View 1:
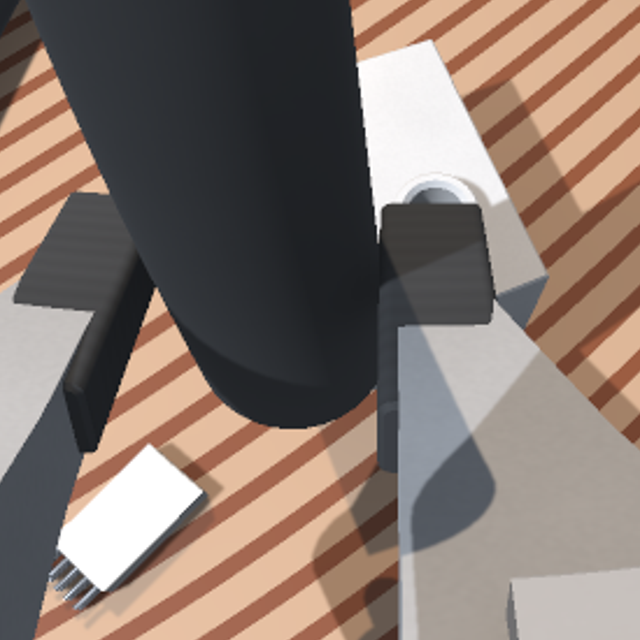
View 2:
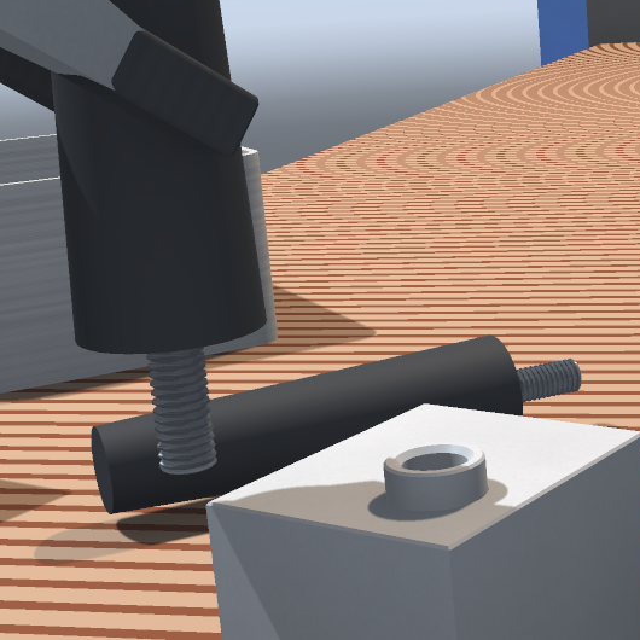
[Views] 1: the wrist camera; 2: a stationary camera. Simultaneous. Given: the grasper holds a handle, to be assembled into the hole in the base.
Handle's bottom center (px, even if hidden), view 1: x=302, y=370
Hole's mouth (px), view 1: x=435, y=210
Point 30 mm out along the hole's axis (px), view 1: x=445, y=124
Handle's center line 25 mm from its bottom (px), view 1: x=288, y=325
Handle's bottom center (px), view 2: x=188, y=465
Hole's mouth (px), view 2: x=434, y=457
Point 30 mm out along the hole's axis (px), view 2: x=416, y=246
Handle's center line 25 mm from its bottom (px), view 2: x=167, y=290
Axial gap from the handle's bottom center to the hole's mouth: 1 mm
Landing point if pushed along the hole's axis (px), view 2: x=189, y=472
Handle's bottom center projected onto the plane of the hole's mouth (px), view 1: x=303, y=372
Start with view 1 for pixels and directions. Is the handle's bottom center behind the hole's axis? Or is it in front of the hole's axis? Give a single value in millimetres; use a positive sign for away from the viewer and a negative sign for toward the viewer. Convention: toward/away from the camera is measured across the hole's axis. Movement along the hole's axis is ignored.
-26
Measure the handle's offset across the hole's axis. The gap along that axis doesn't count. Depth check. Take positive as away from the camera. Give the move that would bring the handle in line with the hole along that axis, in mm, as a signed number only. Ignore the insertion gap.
+26
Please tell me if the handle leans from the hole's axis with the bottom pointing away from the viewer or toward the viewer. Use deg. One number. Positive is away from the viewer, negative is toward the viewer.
0
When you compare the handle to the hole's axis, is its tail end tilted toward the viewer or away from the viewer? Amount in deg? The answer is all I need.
0°
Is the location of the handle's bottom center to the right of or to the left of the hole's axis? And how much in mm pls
Left, 22 mm
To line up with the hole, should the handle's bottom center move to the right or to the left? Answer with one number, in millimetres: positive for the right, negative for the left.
+22
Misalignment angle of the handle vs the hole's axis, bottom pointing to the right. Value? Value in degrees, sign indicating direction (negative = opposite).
0
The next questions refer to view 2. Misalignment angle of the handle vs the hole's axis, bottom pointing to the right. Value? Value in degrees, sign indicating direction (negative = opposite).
0
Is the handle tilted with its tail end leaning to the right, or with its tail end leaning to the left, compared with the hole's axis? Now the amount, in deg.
0°
